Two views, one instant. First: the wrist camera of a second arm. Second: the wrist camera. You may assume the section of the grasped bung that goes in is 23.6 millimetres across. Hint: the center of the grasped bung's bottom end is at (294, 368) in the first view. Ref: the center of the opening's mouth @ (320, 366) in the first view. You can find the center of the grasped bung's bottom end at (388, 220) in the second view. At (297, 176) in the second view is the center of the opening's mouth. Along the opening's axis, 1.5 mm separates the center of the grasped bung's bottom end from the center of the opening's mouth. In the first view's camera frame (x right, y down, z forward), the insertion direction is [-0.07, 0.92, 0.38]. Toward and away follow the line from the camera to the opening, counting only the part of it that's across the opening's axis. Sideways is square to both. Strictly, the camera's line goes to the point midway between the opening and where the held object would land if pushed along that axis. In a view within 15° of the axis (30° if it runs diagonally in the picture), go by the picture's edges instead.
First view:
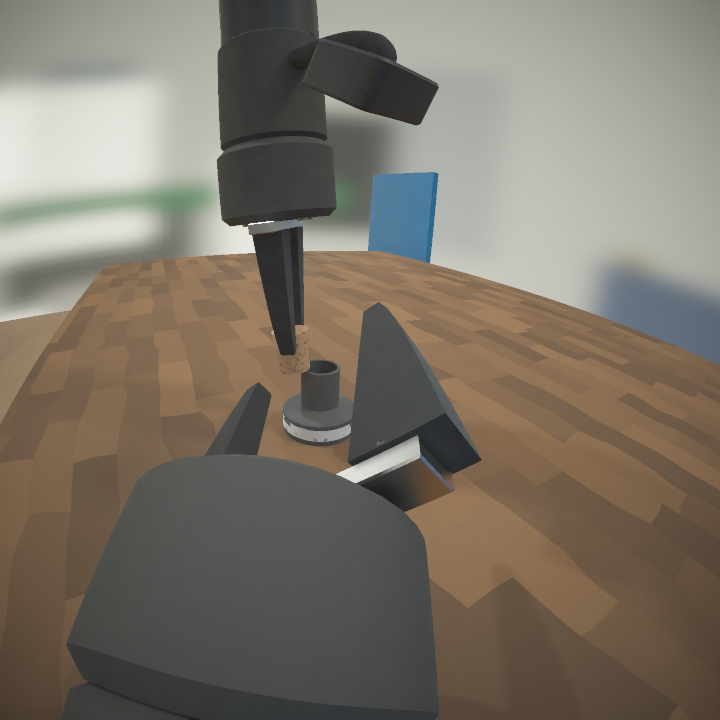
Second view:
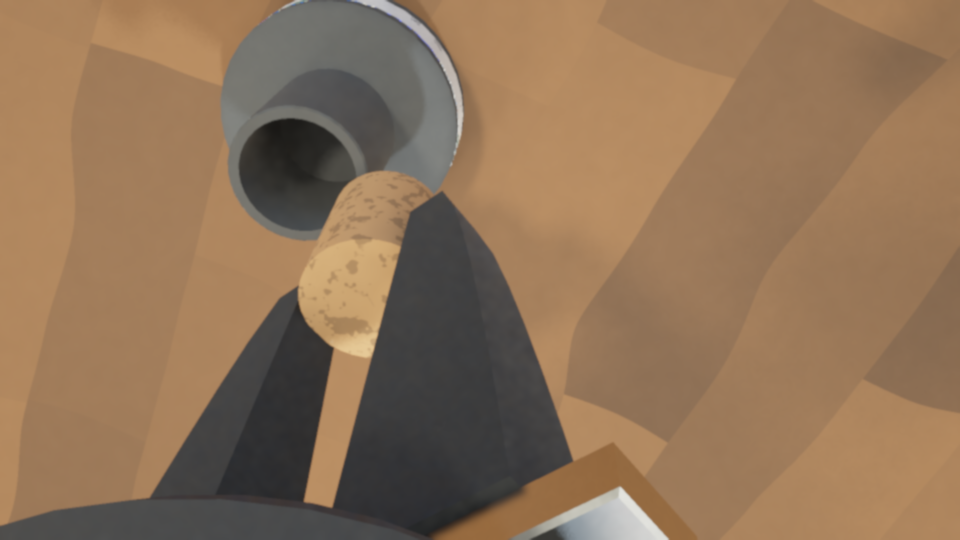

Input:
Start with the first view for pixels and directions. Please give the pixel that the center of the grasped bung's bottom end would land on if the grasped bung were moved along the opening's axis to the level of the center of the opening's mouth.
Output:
(294, 370)
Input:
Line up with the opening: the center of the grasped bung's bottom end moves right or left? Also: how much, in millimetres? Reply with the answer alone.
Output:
18.5 mm right
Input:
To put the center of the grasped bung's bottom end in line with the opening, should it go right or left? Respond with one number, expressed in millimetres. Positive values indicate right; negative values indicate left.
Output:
+18.5
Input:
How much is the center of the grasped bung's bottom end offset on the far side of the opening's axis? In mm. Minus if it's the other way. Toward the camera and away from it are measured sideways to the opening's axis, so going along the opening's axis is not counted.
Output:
-7.4
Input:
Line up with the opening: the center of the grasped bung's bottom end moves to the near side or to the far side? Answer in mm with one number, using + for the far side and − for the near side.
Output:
+7.4
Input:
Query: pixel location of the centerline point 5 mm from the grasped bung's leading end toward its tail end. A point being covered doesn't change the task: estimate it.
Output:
(293, 361)
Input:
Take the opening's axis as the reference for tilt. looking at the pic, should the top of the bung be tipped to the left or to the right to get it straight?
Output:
right
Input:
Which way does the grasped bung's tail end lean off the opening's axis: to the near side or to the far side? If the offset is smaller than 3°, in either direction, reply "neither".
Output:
neither
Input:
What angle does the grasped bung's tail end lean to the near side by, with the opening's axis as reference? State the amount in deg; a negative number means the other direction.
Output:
-1
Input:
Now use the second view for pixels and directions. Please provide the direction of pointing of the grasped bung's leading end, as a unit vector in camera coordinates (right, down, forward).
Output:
[0.02, -0.54, 0.84]
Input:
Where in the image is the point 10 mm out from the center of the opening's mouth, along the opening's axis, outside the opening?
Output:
(282, 195)
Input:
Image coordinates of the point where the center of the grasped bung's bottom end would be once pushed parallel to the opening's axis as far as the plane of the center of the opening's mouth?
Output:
(390, 217)
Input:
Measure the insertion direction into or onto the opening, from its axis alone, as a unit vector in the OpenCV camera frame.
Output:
[0.09, -0.45, 0.89]
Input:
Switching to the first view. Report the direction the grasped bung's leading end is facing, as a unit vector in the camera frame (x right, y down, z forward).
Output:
[0.06, 0.93, 0.37]
